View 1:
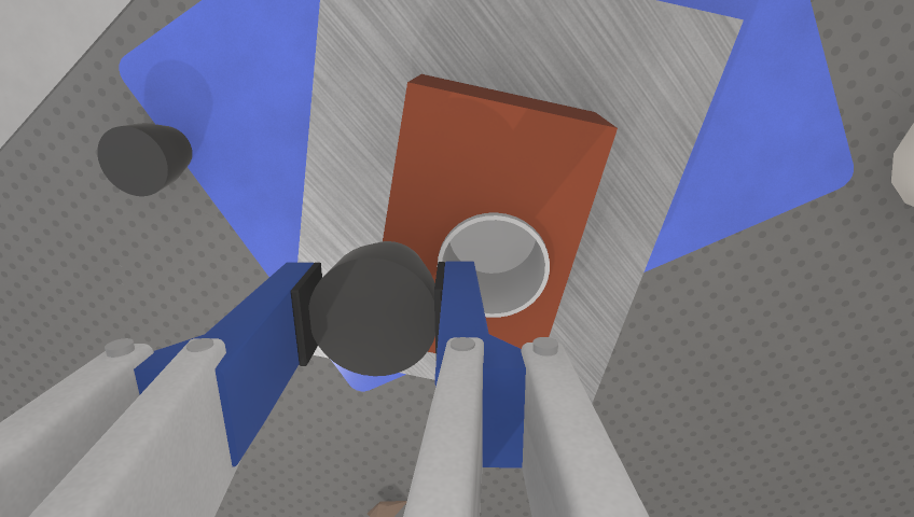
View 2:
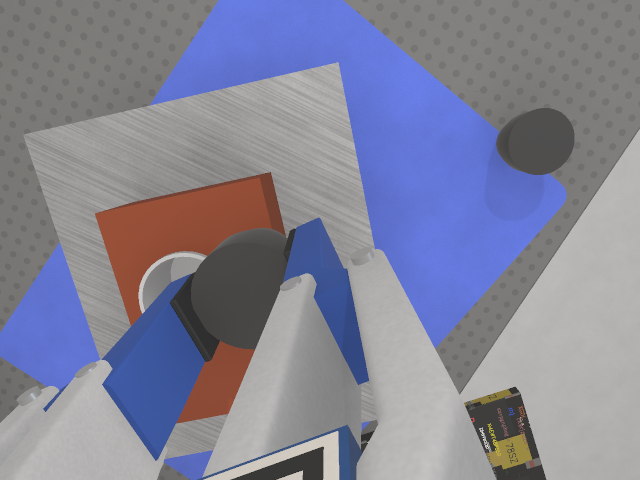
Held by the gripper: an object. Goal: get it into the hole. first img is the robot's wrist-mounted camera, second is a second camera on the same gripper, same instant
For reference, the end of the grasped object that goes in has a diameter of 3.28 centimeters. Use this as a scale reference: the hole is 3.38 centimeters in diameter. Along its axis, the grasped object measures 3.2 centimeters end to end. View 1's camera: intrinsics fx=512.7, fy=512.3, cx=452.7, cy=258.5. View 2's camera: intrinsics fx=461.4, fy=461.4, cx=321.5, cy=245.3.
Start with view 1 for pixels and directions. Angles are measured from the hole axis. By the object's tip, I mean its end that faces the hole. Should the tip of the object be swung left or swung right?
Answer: It should be swung right.
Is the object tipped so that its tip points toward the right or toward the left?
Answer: Its tip points toward the left.
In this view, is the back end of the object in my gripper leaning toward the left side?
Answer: No
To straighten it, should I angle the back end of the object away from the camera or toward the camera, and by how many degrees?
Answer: Away from the camera, 6 degrees
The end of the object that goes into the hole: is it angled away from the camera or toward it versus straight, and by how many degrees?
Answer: Away from the camera, 6°
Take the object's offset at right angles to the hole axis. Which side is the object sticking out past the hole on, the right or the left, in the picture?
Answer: left
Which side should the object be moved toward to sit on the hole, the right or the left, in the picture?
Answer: right
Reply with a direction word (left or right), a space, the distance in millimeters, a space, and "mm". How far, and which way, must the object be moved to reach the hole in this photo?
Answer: right 33 mm
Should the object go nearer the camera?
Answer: Yes
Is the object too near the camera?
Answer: No
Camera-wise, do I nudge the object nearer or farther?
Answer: nearer
